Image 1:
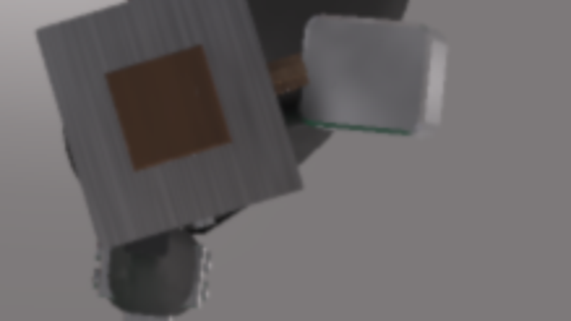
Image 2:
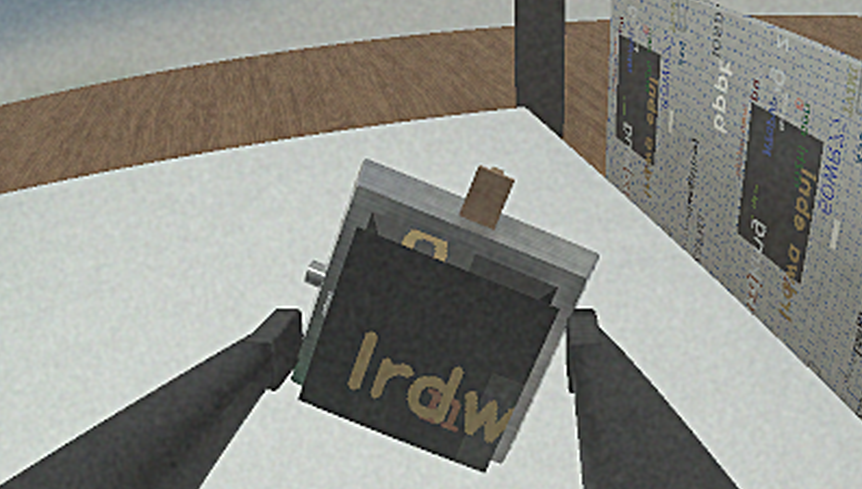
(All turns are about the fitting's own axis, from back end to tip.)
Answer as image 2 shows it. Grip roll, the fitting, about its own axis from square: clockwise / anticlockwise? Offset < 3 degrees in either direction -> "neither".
Clockwise
